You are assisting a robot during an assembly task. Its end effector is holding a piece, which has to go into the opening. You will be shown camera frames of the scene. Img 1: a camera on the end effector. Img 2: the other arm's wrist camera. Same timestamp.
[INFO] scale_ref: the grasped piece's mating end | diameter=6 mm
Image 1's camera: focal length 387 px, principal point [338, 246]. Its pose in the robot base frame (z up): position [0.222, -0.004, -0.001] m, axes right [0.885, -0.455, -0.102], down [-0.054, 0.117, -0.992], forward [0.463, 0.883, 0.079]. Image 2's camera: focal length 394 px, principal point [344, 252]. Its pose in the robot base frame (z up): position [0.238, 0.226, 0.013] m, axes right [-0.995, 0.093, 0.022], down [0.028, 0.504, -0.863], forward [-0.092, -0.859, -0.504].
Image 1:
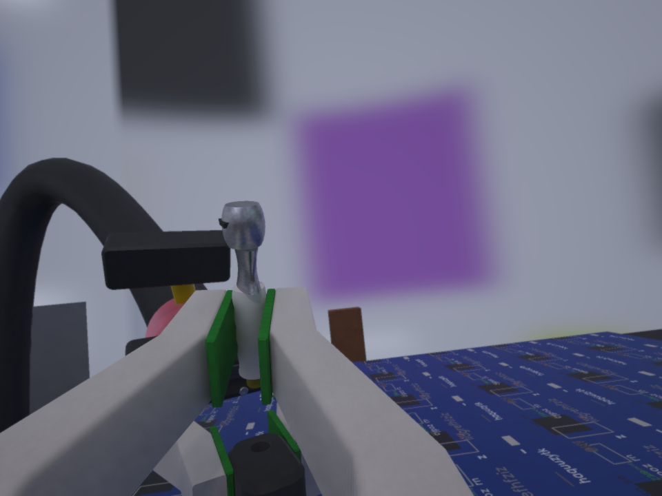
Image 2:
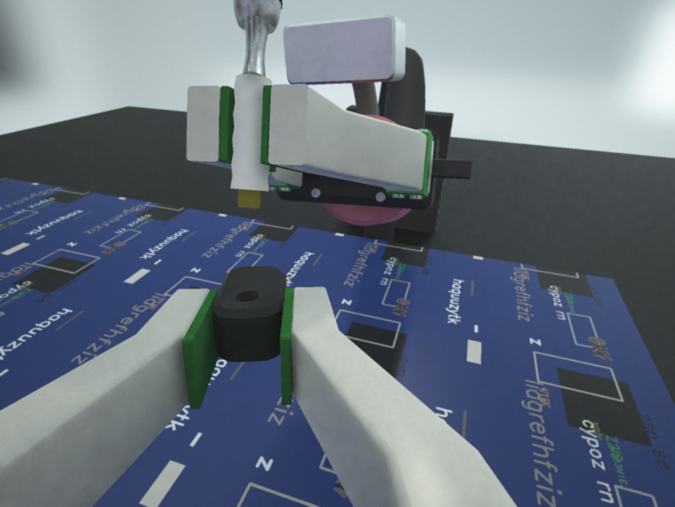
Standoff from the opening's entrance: 24.4 mm
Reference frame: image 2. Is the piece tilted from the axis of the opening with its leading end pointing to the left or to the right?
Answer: Left
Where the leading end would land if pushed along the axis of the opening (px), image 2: [253, 286]
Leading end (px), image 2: [249, 207]
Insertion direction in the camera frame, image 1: [0.06, 1.00, 0.05]
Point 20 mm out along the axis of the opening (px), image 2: [242, 229]
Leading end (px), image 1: [256, 382]
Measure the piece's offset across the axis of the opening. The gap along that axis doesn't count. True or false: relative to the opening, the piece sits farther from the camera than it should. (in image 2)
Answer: True
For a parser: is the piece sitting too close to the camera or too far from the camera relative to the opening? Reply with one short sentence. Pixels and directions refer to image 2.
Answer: It is too far from the camera.
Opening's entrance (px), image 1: [260, 446]
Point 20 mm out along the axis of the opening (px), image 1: [256, 388]
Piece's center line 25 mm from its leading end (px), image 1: [250, 312]
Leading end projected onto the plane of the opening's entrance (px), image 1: [261, 455]
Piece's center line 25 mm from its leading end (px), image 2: [252, 113]
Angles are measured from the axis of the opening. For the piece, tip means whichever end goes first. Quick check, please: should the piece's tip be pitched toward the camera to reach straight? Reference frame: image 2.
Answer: No
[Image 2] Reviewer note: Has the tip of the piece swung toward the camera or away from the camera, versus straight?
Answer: The tip has swung 13° toward the camera.
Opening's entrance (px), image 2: [247, 295]
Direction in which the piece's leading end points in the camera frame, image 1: [0.01, 0.96, 0.30]
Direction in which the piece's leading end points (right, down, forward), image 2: [-0.08, 0.99, 0.14]
